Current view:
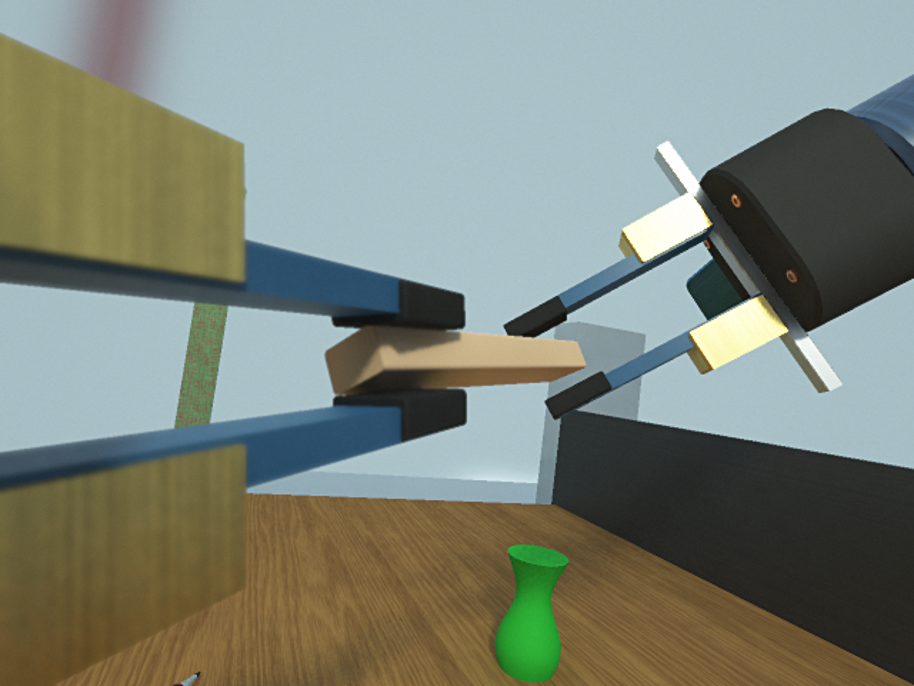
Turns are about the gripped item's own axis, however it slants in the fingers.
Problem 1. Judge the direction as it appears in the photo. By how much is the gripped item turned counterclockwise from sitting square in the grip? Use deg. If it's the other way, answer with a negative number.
21
